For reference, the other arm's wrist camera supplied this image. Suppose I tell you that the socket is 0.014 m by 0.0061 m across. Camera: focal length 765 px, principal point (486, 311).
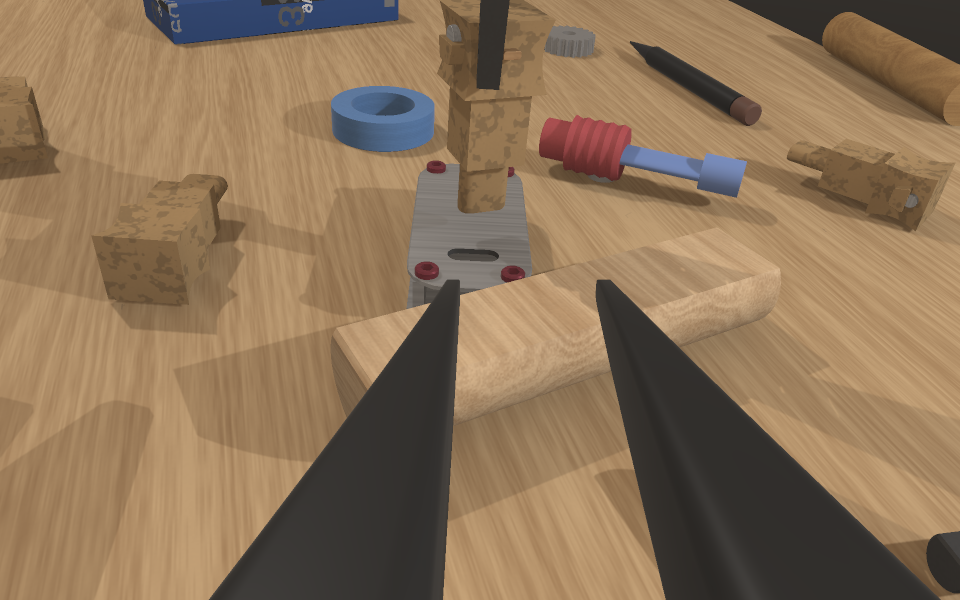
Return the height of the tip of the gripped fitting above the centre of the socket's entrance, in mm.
9
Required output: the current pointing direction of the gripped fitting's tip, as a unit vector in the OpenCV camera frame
[-0.07, 0.81, 0.58]
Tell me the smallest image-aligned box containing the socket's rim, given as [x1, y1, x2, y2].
[447, 248, 498, 261]
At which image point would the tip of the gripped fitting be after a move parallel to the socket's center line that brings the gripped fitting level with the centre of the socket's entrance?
(479, 234)
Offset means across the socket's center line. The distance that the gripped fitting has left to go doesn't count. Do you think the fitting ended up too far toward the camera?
No
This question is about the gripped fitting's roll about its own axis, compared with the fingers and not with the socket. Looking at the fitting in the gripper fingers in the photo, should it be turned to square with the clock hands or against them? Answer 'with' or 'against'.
with
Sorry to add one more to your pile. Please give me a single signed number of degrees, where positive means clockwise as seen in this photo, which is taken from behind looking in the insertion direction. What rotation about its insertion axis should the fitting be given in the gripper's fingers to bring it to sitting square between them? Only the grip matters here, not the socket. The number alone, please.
22
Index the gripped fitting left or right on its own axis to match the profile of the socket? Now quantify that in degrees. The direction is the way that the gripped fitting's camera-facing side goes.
22° left
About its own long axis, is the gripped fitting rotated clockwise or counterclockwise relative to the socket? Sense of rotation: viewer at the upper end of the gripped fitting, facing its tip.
Counterclockwise
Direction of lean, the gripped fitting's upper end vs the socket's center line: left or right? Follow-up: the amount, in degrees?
1° right
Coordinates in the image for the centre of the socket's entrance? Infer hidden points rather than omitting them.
(473, 254)
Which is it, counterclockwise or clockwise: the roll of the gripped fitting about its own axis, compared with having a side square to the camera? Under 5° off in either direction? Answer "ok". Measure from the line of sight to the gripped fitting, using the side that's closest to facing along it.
Counterclockwise
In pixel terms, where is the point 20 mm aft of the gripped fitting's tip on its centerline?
(486, 138)
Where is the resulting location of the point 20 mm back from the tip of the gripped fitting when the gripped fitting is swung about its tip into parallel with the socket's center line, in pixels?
(485, 138)
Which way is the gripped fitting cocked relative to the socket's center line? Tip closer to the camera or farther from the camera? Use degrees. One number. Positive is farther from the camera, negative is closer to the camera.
0
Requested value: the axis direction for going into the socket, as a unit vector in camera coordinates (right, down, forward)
[-0.06, 0.81, 0.58]
